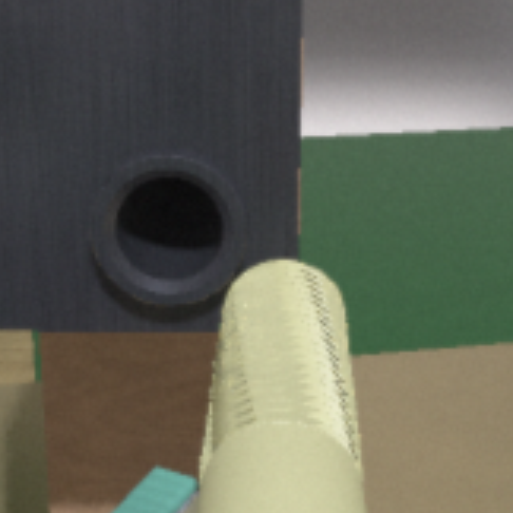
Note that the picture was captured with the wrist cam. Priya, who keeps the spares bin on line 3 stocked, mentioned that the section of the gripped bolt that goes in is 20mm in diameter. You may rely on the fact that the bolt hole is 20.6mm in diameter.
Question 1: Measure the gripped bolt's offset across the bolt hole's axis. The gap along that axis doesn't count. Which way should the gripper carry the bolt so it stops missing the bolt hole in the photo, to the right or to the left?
It should carry it to the left.
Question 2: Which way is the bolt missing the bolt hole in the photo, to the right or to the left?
It's missing it to the right.
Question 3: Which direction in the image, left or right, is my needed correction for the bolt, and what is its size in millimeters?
Left, 21.6 mm
